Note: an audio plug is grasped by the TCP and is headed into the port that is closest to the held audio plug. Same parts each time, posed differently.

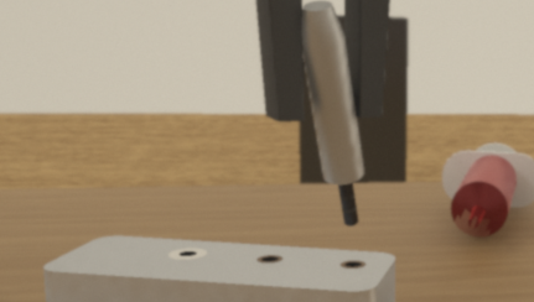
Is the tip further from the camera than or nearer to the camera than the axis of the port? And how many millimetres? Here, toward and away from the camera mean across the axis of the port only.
Nearer, 4.6 mm

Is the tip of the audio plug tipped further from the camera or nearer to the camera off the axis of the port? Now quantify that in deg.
Further, 18°

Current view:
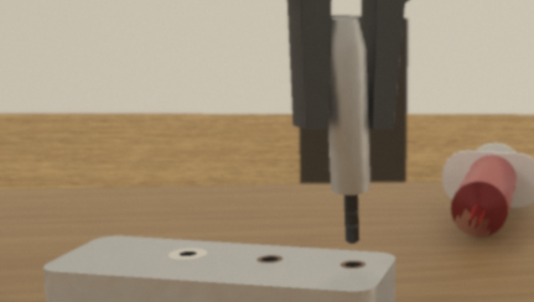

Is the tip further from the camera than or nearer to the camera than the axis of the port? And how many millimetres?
Nearer, 0.2 mm

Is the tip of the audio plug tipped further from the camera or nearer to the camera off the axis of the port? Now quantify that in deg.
Further, 6°

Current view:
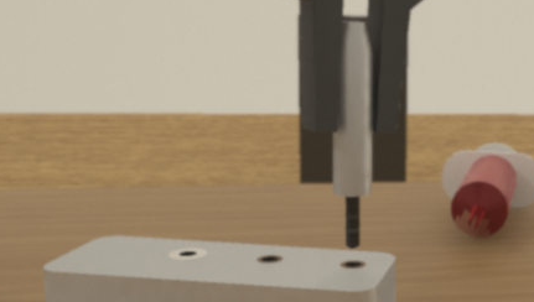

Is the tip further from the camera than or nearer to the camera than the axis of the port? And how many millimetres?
Further, 0.1 mm

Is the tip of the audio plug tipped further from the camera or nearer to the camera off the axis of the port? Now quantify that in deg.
0°

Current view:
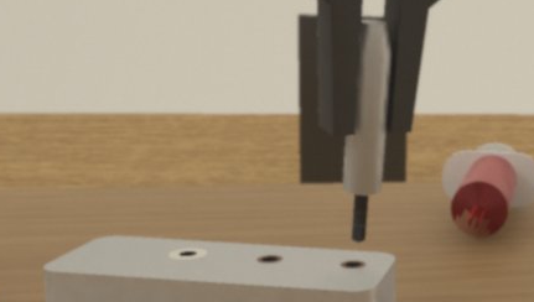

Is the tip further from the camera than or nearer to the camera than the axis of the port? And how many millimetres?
Further, 2.4 mm

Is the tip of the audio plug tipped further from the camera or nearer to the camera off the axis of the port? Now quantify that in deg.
Further, 8°

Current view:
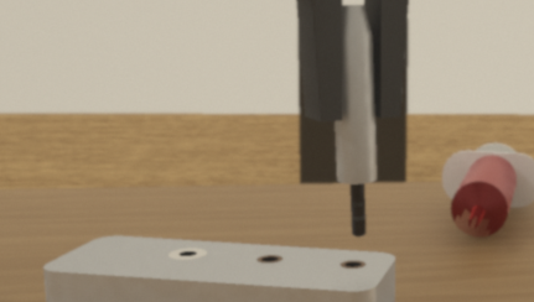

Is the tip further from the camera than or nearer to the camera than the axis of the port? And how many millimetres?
Nearer, 3.5 mm

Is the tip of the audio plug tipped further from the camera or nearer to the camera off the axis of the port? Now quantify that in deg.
Further, 1°

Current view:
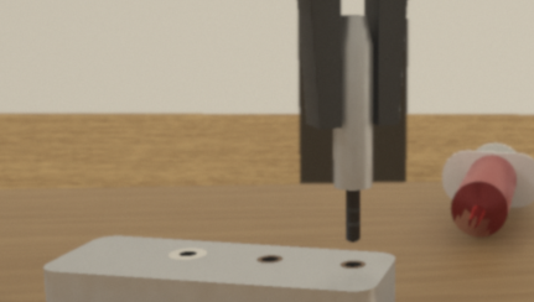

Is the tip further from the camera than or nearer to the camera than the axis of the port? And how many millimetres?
0.0 mm

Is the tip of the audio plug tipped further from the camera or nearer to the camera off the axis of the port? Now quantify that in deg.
0°

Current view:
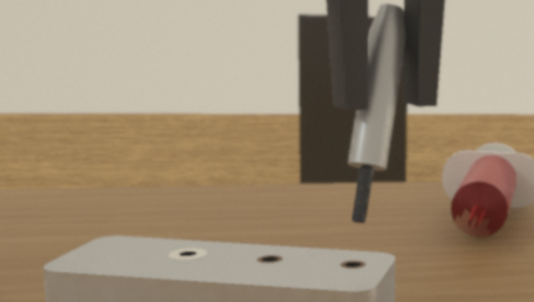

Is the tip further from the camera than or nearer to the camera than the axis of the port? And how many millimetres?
Nearer, 3.6 mm

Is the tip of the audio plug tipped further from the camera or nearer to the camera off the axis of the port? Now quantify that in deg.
Nearer, 21°
